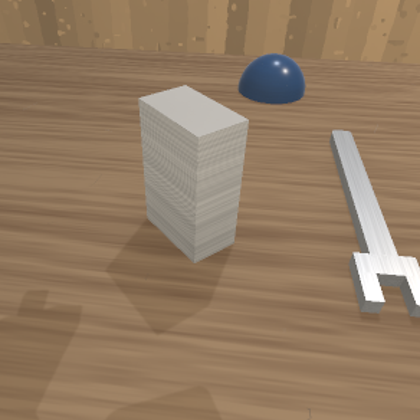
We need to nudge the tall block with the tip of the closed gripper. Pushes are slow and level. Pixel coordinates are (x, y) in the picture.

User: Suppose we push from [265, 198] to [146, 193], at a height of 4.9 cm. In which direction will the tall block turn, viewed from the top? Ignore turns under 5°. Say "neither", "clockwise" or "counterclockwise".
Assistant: clockwise

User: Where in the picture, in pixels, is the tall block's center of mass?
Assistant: [190, 176]

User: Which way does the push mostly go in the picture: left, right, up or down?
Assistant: left
